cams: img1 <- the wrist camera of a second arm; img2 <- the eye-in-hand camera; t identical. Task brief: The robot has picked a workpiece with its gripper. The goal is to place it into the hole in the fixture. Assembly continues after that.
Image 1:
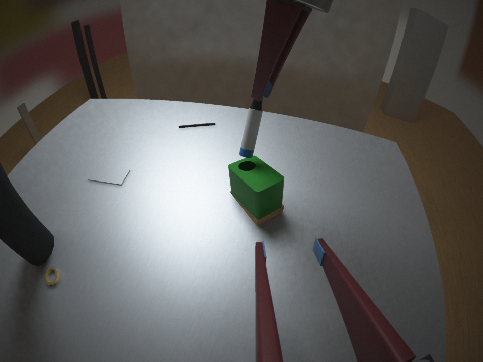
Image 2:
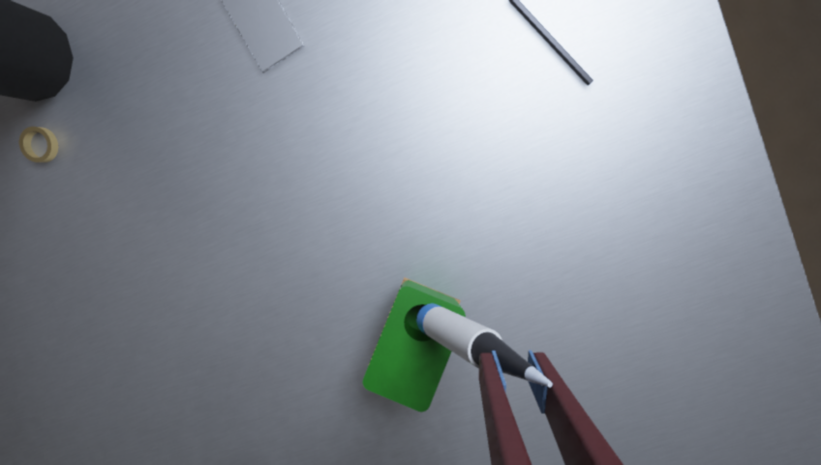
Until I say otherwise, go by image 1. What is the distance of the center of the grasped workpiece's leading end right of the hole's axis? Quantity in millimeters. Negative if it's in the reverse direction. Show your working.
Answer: Leading end at (245, 155), hole at (247, 165)
Gap along the axis ≈ 11.8 mm
Pushed straight in, it lands at (246, 163)
Its miss has a component of 0.8 px left
Scale that way ≈ 0.74 px/mm
Offset = 0.8 / 0.74 = 1.1 mm
So: -1.1

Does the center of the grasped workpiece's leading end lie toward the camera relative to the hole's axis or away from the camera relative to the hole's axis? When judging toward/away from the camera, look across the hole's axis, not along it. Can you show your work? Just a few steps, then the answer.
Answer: Leading end at (245, 155), hole at (247, 165)
Gap along the axis ≈ 11.8 mm
Pushed straight in, it lands at (246, 163)
Its miss has a component of 2.7 px away from the camera
Scale that way ≈ 0.42 px/mm
Offset = 2.7 / 0.42 = 6.4 mm
So: away

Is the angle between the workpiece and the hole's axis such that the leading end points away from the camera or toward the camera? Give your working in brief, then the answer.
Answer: If it were straight, the workpiece would be seen about 58° from end-on
It's seen about 75° from end-on
Its tail end leans 75 - 58 = 17° away from the camera, so its leading end points toward the camera
So: toward

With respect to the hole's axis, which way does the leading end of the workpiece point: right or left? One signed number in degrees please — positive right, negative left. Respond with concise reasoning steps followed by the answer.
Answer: Leading end at (245, 155)
50 mm back along its center line: (253, 119)
If it were straight, that would be at (243, 121)
The difference has a component of 10.4 px right
At about 0.8 px/mm, that's 10.4 / 0.8 = 13.0 mm
Its tail end leans asin(13.0 / 50) = 15° that way, so its leading end points left
So: -15
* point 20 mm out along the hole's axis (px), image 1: (246, 153)
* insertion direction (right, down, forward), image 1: [0.07, 0.79, 0.61]
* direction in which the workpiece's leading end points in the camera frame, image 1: [-0.19, 0.91, 0.37]
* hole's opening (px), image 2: (422, 322)
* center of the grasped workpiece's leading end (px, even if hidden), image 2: (430, 318)
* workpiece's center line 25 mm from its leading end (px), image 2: (448, 328)
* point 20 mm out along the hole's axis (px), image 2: (422, 329)
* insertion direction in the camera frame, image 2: [0.02, 0.04, 1.00]
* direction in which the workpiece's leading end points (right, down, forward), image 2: [-0.35, -0.02, 0.94]
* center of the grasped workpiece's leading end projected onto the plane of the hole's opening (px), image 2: (429, 315)
